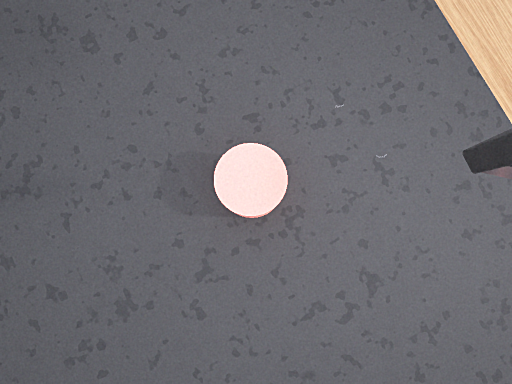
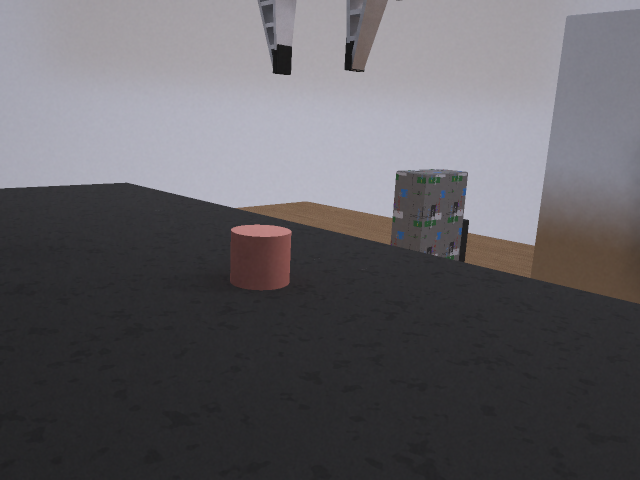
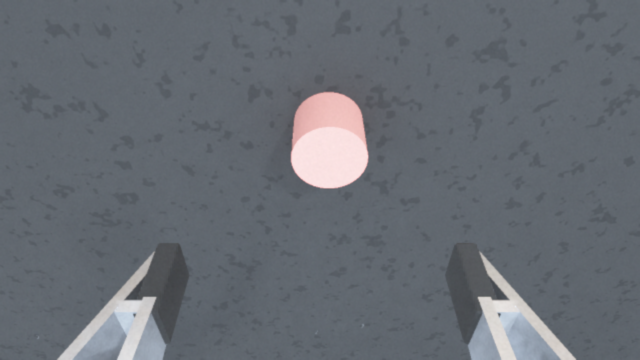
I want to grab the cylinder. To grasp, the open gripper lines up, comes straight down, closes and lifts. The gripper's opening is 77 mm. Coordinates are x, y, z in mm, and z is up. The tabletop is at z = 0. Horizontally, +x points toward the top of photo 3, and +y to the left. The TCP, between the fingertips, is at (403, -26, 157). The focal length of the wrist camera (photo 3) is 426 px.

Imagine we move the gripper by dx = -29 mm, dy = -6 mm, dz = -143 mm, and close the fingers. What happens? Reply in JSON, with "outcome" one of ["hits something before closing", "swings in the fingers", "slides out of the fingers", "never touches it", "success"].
{"outcome": "slides out of the fingers"}
